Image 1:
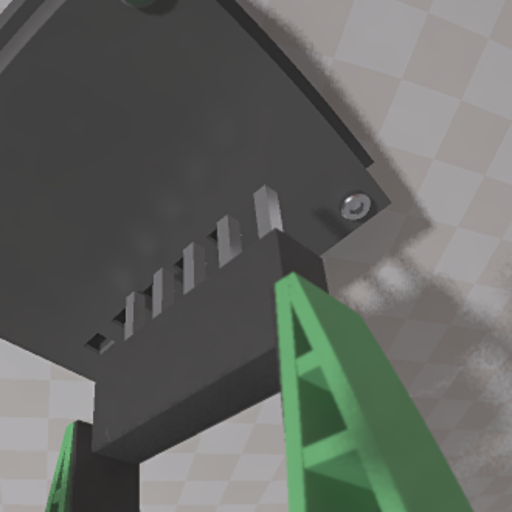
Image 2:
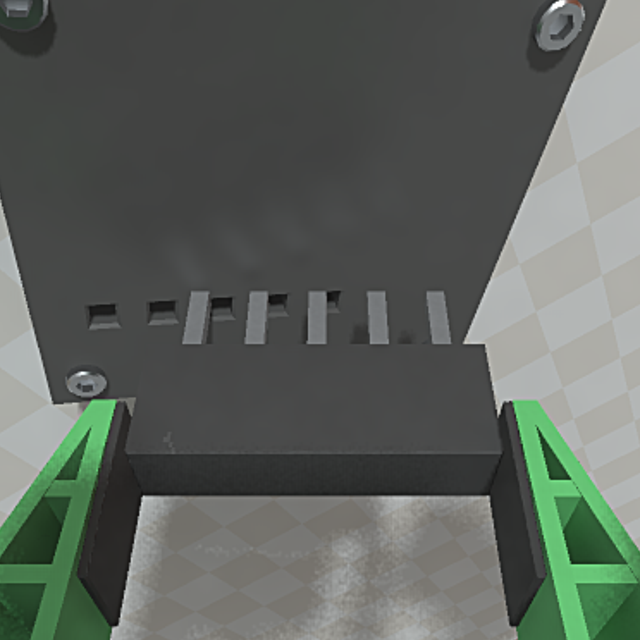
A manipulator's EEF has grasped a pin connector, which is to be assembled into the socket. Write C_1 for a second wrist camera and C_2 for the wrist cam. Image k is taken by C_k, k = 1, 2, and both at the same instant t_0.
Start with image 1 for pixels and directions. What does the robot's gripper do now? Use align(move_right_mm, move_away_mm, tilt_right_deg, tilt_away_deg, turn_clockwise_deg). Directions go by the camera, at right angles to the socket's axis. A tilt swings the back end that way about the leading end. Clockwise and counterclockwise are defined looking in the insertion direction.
align(-7.9, 11.0, 12, -8, 9)
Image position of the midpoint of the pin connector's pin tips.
[193, 249]
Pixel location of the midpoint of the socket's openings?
[157, 292]
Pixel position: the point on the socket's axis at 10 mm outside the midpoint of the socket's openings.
[166, 331]
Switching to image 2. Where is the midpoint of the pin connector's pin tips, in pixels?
[317, 298]
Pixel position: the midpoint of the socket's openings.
[220, 309]
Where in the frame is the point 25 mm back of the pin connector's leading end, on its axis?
[315, 444]
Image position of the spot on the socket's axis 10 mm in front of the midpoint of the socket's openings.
[232, 360]
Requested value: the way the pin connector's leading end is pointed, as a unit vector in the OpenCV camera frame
[0.00, -0.80, 0.60]
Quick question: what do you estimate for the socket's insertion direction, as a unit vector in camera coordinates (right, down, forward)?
[-0.25, -0.79, 0.56]
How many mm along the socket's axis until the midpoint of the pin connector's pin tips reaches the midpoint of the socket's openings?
4 mm
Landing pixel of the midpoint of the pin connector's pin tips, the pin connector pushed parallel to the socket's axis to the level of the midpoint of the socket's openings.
[310, 276]
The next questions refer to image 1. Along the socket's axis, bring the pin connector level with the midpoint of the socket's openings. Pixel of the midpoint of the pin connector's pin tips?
[188, 233]
